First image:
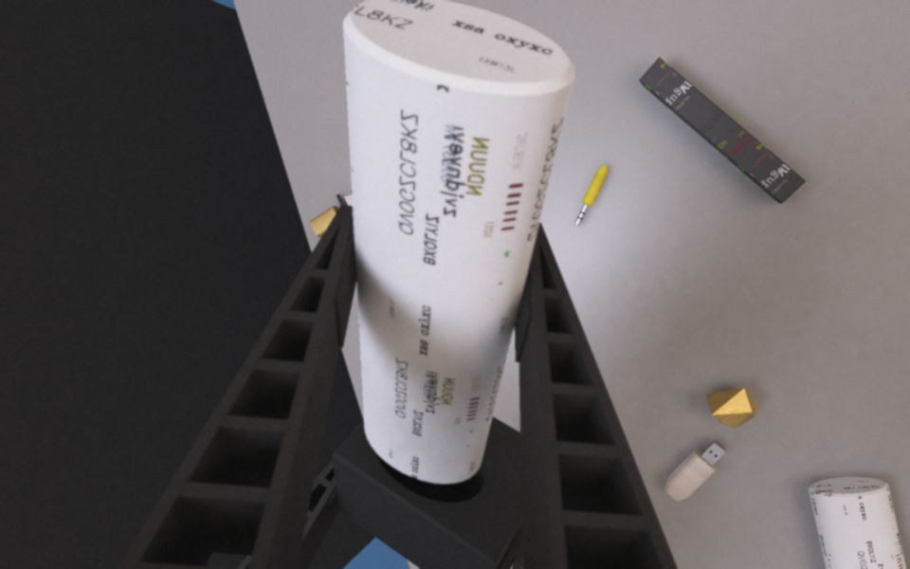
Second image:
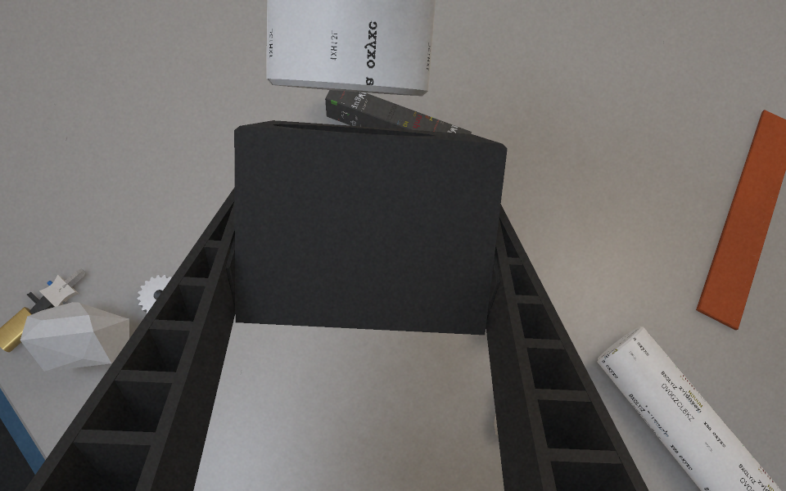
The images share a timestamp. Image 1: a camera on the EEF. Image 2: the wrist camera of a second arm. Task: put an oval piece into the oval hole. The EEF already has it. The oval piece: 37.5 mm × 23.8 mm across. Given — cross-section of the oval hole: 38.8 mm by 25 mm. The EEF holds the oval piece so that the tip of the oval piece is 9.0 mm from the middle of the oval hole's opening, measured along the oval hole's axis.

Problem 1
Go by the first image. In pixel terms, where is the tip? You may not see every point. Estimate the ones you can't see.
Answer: [422, 441]
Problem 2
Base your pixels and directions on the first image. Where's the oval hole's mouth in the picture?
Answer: [428, 455]
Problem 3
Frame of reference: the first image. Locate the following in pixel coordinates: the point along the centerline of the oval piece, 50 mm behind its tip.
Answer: [431, 340]
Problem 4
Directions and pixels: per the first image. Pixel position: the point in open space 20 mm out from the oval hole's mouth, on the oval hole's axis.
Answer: [431, 422]
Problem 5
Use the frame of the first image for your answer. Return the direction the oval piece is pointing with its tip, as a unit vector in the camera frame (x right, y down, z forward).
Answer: [-0.08, 0.67, 0.74]
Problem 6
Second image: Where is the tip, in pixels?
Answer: [348, 90]
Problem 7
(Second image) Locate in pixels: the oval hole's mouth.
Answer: [354, 130]
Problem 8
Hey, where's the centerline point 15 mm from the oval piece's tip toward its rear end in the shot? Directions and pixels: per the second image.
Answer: [351, 21]
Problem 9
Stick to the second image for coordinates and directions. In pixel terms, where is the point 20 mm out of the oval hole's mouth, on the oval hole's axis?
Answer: [358, 41]
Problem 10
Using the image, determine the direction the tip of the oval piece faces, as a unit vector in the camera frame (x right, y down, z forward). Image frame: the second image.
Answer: [-0.07, 0.97, 0.25]
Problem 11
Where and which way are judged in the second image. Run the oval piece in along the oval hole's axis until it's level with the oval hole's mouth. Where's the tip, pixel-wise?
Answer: [346, 129]
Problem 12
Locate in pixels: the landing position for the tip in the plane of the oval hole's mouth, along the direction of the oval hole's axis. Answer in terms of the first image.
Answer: [421, 455]
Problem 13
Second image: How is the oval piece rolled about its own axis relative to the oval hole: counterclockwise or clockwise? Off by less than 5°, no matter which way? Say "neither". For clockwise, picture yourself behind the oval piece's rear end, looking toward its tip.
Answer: Counterclockwise
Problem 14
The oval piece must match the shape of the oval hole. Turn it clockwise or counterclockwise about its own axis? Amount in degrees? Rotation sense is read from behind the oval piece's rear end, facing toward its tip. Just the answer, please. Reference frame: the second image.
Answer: Clockwise, 6°
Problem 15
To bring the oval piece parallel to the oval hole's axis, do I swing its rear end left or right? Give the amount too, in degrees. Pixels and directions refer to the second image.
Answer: 0°
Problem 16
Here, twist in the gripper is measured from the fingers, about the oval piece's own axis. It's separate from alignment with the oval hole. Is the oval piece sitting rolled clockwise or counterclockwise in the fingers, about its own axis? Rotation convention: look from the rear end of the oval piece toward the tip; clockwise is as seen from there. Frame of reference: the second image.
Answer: Clockwise
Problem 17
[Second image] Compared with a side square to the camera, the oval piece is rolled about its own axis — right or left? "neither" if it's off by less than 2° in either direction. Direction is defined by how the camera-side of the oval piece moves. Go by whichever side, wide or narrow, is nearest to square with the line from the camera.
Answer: Right
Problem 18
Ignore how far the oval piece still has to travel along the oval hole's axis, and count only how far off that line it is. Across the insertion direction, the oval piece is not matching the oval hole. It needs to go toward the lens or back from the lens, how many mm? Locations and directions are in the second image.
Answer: Back from the lens, 1.2 mm.
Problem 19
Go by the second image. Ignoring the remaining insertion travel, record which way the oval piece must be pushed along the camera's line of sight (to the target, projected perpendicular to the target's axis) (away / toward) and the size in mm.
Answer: Away, 1.2 mm
